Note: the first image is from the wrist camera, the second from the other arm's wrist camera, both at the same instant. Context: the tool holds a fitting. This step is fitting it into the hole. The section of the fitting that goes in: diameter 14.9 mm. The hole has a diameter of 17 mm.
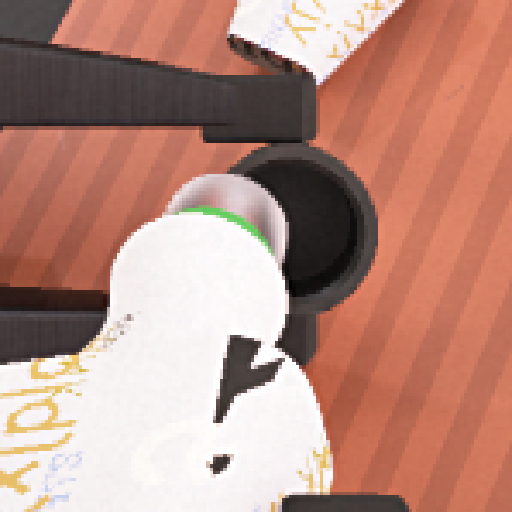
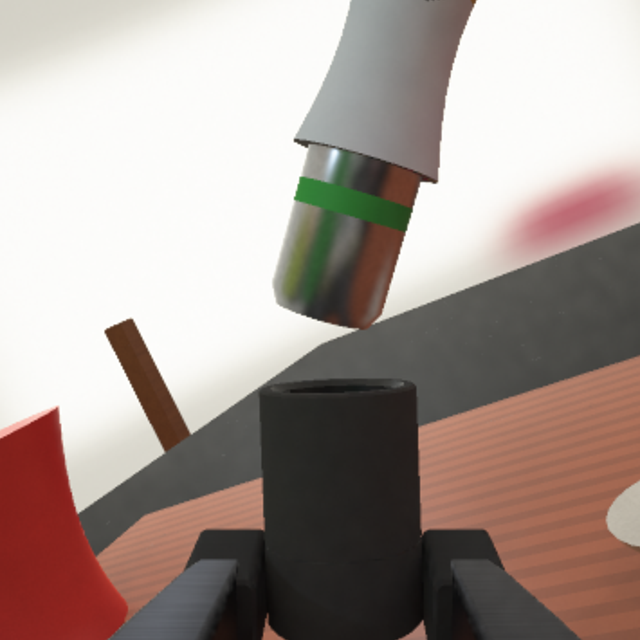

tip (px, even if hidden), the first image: (228, 224)
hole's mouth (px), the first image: (290, 231)
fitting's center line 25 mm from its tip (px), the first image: (188, 316)
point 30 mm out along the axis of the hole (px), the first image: (291, 254)
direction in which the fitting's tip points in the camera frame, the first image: [0.25, -0.29, 0.92]
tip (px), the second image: (322, 314)
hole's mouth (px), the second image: (337, 385)
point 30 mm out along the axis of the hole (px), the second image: (330, 171)
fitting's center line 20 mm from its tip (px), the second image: (365, 163)
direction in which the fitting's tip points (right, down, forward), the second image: [-0.28, 0.95, 0.14]
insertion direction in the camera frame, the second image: [0.04, 1.00, 0.02]
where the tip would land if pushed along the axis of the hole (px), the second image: (324, 391)
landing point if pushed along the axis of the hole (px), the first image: (231, 218)
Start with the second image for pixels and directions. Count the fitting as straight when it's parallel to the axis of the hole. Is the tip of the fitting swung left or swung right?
It's swung left.
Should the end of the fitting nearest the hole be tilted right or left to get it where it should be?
right
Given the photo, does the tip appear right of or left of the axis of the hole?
left
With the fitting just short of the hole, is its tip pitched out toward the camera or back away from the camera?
Back away from the camera
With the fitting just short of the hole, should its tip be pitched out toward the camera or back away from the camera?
Out toward the camera
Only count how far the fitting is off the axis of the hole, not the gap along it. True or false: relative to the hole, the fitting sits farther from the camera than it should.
False
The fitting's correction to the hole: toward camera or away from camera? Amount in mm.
Away from camera, 7.3 mm.
